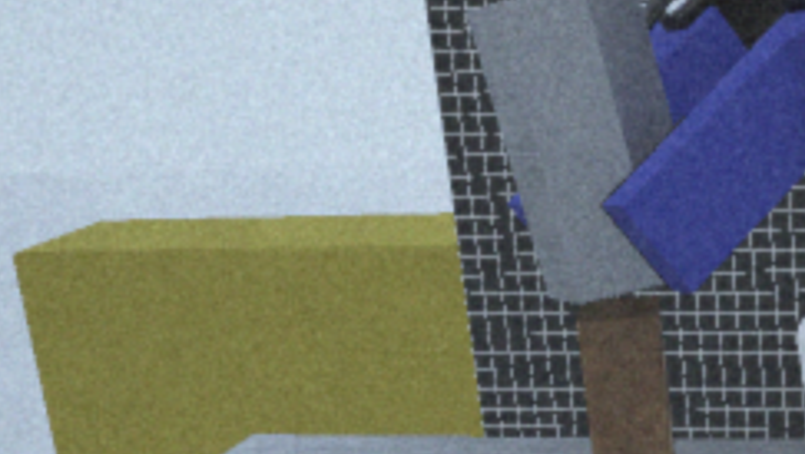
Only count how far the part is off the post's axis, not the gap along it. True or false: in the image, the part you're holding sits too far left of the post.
False
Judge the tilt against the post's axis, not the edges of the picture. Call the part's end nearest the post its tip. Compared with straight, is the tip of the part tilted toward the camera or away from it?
The tip is tilted 3° toward the camera.
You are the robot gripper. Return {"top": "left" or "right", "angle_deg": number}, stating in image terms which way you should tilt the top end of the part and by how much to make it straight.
{"top": "right", "angle_deg": 9}
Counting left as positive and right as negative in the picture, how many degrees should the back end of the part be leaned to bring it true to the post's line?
-9°
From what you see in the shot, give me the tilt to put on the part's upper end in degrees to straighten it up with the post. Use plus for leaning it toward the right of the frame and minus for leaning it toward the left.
9°
